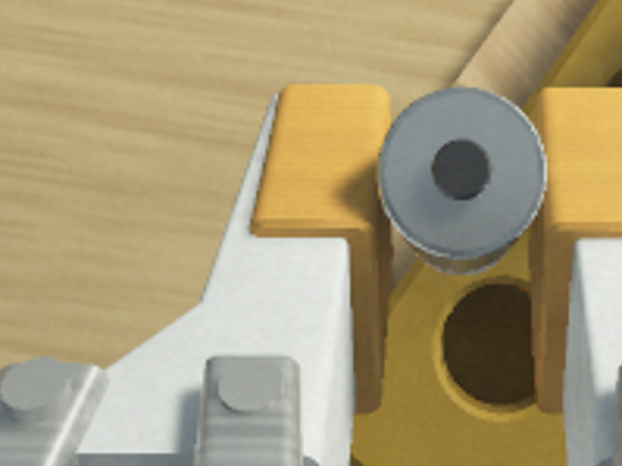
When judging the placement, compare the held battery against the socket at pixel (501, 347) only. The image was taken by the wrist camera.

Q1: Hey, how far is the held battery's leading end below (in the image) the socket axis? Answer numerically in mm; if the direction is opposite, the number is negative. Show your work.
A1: Leading end at (461, 215), socket at (501, 347)
Gap along the axis ≈ 21.3 mm
Pushed straight in, it lands at (463, 225)
Its miss has a component of 121.9 px toward the top of the picture
Scale that way ≈ 7.65 px/mm
Offset = 121.9 / 7.65 = 15.9 mm
Answer: -15.9

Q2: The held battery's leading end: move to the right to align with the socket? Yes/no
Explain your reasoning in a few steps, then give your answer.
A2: Leading end at (461, 215), socket at (501, 347)
Gap along the axis ≈ 21.3 mm
Pushed straight in, it lands at (463, 225)
Its miss has a component of 38.7 px to the left
Scale that way ≈ 7.34 px/mm
Offset = 38.7 / 7.34 = 5.3 mm
Answer: yes

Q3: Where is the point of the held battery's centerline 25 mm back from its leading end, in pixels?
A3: (461, 196)

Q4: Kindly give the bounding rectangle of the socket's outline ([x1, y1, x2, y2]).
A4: [439, 282, 563, 414]

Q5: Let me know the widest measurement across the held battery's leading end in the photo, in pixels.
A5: 120

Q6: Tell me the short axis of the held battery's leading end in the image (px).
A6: 116

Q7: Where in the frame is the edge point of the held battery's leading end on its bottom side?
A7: (460, 275)

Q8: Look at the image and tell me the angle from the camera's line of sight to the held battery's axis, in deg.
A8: 4

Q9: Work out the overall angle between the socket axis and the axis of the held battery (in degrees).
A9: 1
